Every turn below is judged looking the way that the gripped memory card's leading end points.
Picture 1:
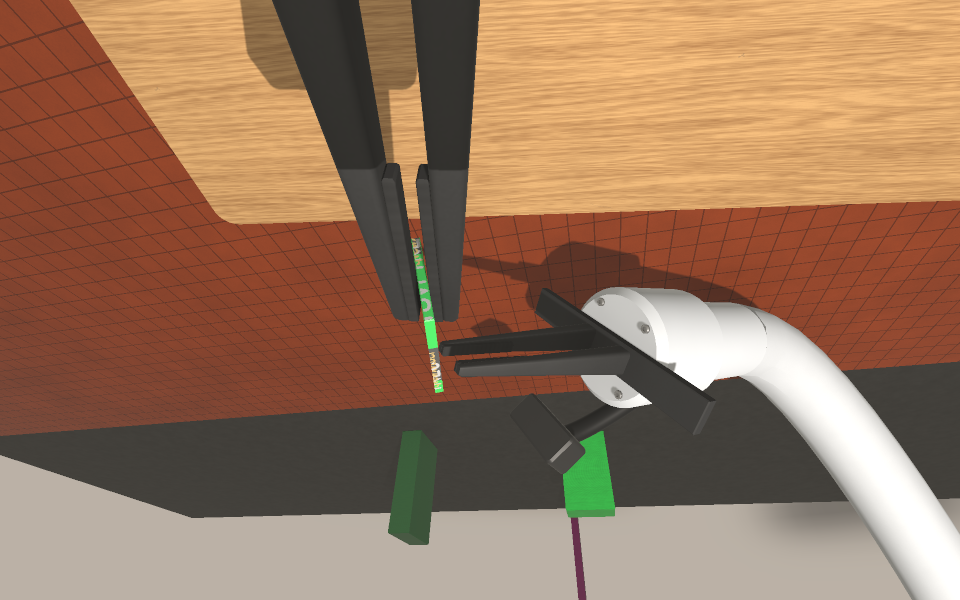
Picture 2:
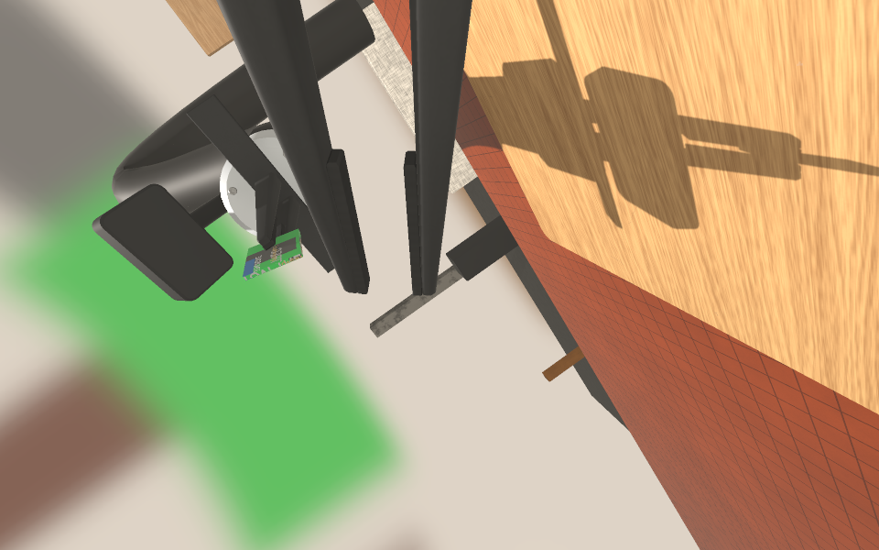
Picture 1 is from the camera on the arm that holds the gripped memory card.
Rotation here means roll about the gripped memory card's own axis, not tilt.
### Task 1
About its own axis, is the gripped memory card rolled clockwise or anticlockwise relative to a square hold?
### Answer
anticlockwise

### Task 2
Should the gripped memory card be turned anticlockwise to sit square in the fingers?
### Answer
no
